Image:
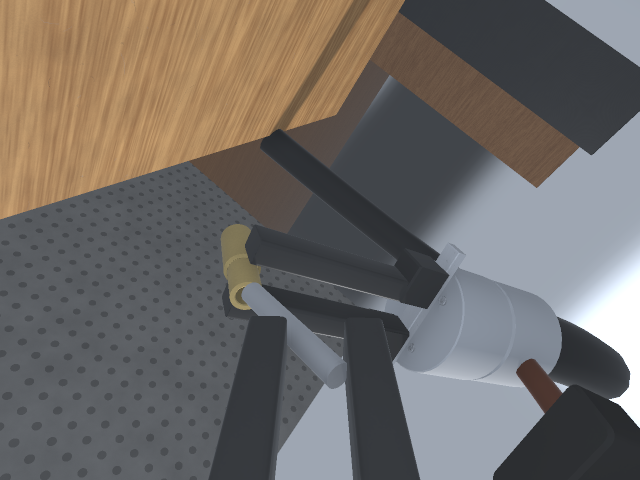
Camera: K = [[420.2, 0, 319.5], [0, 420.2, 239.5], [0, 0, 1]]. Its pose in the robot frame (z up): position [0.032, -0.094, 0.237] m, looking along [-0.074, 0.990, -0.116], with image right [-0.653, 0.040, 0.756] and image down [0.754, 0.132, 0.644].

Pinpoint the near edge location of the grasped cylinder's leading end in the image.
(250, 283)
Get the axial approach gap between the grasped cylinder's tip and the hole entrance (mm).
5 mm
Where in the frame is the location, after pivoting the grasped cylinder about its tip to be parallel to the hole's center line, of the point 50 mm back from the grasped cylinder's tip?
(269, 386)
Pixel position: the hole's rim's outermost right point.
(257, 293)
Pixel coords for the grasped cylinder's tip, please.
(251, 292)
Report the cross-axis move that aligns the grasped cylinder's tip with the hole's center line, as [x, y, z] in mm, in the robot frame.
[4.7, 2.6, 1.5]
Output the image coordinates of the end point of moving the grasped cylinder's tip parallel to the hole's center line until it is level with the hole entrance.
(250, 285)
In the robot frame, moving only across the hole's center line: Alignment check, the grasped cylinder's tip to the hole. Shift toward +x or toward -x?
+x
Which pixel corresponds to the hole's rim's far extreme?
(248, 304)
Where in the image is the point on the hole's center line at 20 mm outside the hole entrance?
(251, 326)
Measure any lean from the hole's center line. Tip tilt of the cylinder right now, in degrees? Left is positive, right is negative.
+21.4°
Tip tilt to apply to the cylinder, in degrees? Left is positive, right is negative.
-21.4°
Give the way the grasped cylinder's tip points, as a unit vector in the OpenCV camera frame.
[-0.58, -0.35, 0.74]
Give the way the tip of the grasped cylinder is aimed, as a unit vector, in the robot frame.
[0.06, 0.66, -0.75]
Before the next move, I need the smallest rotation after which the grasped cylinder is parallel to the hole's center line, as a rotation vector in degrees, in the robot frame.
[12, 13, 12]
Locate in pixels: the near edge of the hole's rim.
(245, 287)
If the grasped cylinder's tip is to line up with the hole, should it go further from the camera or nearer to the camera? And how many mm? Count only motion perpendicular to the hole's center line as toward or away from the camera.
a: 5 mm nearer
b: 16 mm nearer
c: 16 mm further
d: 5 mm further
d
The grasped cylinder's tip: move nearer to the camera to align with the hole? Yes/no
no
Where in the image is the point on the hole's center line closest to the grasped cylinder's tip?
(248, 303)
